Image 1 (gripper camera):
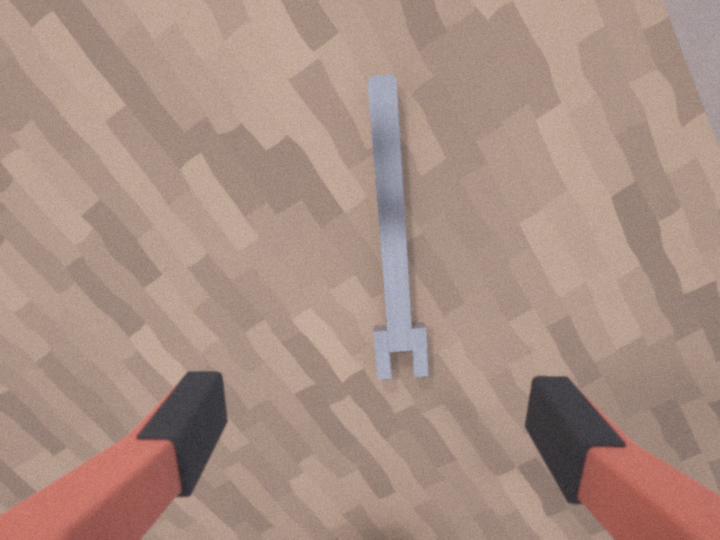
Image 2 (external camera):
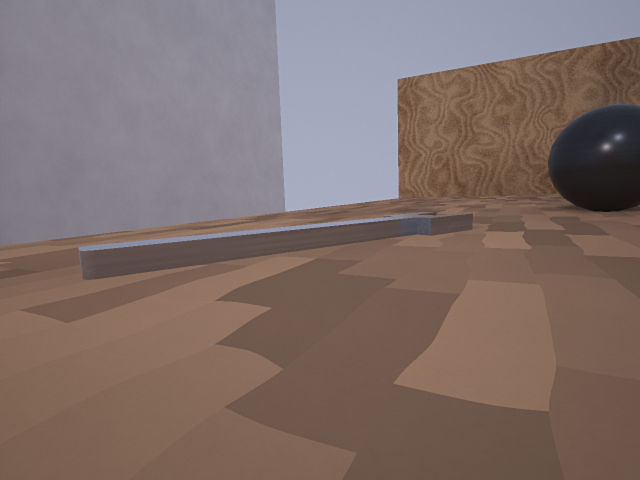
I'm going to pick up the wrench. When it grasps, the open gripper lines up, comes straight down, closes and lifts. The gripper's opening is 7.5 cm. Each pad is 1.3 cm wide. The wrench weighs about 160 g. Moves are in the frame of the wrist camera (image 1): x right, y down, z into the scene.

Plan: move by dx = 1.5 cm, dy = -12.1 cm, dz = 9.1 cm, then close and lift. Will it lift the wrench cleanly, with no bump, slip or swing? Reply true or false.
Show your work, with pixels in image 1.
Open fingertips: [322, 85] and [478, 86]
Their height above the table: 0.4 cm
Way in: clear.
The fingers overlap it by 0.4 cm from their tips.
Width at the pads: 1.3 cm
Once gripped, the pads press on it head-on.
Weight: about 160 g
Center of mass: [394, 255], 8.5 cm horizontally from the middle of where it's gripped
The pads can hold that.
Answer: true

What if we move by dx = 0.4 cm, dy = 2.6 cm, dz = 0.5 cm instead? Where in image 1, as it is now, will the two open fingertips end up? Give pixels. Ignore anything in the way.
[248, 489] and [534, 494]

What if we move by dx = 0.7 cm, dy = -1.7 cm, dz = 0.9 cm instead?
[261, 325] and [536, 328]
